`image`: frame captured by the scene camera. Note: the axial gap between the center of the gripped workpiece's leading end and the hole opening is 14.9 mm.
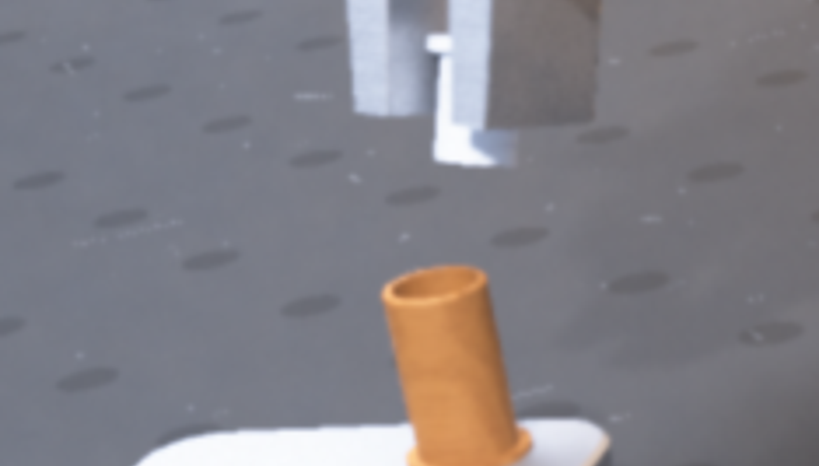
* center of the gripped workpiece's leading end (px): (475, 162)
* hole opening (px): (434, 283)
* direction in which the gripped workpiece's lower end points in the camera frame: [-0.09, 0.97, 0.21]
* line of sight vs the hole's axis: 73 deg
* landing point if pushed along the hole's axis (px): (494, 256)
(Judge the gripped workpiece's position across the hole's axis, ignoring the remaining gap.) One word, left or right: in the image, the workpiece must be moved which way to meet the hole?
left
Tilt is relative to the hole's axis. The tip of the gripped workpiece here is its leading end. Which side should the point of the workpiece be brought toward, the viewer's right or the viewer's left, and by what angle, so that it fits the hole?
The viewer's right, 15°
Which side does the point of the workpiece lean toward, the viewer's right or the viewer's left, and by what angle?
The viewer's left, 15°
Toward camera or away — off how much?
8.1 mm away from the camera.
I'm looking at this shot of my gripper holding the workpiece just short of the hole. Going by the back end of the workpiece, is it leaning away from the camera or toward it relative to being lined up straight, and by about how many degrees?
Away from the camera, 14°
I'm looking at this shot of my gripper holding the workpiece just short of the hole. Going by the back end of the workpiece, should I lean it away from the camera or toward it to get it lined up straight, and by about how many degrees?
Toward the camera, 14°
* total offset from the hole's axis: 12.7 mm
